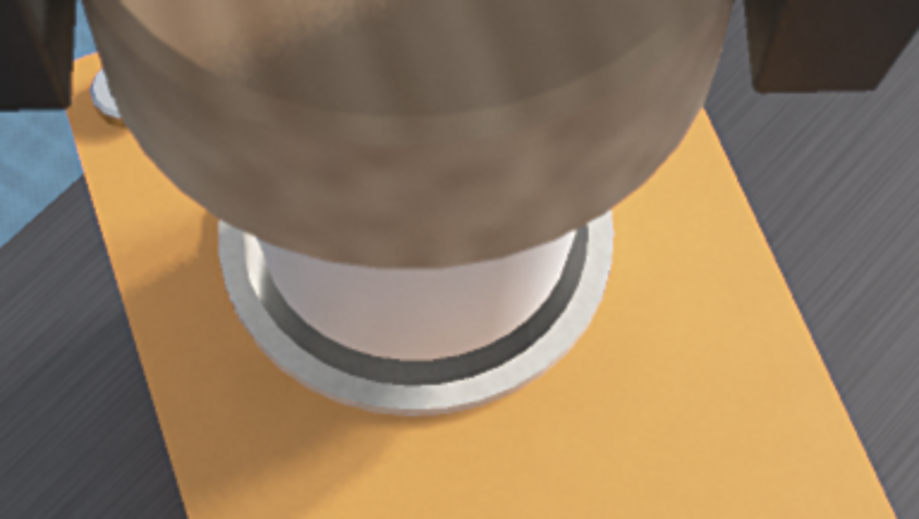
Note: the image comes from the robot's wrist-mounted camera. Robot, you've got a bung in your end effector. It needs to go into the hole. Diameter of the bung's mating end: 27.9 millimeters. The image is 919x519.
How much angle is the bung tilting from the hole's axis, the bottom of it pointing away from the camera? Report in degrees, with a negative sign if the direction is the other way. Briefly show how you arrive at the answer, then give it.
If it were straight, the bung would be seen about 32° from end-on
It's seen about 34° from end-on
Its tail end leans 34 - 32 = 2° farther from the camera, so its bottom points closer to the camera
Final answer: -2
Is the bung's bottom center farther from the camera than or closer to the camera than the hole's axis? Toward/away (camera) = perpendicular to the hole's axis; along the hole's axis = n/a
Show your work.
Bottom at (415, 223), hole at (415, 229)
Gap along the axis ≈ 5.8 mm
Pushed straight in, it lands at (416, 262)
Its miss has a component of 32.7 px closer to the camera
Scale that way ≈ 10.65 px/mm
Offset = 32.7 / 10.65 = 3.1 mm
Final answer: closer
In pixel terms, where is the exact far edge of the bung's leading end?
(412, 97)
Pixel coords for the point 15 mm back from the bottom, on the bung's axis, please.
(412, 97)
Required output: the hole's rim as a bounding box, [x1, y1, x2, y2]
[244, 85, 588, 385]
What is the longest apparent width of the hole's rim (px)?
345
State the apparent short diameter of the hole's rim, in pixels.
299
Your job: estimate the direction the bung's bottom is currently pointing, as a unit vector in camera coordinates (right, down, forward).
[0.00, 0.36, 0.93]
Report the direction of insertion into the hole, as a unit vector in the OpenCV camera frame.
[0.00, 0.33, 0.95]
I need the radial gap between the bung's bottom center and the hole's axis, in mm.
3.1
